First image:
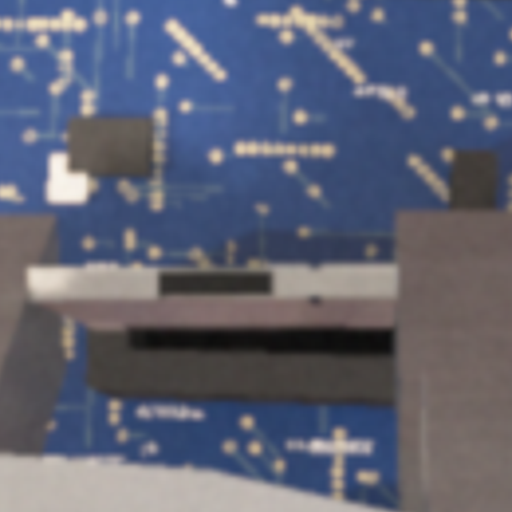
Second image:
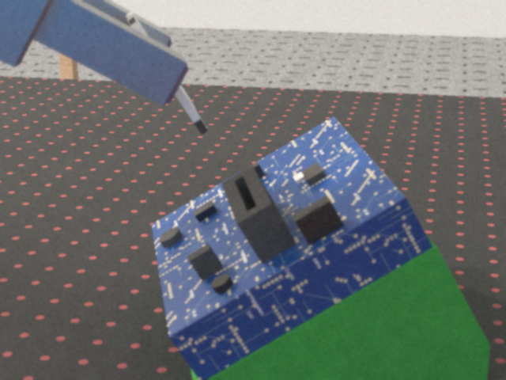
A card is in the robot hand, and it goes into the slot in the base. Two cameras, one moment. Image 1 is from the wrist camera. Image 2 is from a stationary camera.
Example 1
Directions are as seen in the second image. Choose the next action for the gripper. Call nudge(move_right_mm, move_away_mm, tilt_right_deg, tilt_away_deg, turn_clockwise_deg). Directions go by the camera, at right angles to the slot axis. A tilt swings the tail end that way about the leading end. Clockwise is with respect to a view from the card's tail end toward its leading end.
nudge(0.4, 0.1, 2, 1, 2)
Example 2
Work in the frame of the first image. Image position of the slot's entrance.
(262, 337)
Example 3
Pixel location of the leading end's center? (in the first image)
(243, 315)
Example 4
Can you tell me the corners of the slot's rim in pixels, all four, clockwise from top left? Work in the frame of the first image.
(129, 317), (399, 325), (398, 357), (127, 349)
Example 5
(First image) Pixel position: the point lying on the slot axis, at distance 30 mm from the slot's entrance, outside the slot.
(236, 303)
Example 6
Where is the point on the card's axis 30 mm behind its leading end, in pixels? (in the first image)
(214, 285)
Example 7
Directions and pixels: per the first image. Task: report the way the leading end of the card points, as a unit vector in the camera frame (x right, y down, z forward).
[0.01, 0.05, 1.00]
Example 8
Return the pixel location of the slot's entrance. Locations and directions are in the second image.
(244, 192)
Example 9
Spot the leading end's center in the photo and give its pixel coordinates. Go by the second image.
(198, 120)
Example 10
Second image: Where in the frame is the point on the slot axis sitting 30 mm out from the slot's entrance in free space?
(190, 103)
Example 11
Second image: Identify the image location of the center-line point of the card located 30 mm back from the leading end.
(136, 27)
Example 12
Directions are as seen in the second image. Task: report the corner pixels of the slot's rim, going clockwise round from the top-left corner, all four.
(234, 181), (242, 175), (256, 205), (247, 211)
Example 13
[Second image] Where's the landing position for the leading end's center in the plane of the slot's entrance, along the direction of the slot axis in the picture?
(243, 193)
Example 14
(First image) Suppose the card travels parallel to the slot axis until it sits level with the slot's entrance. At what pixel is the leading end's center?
(264, 341)
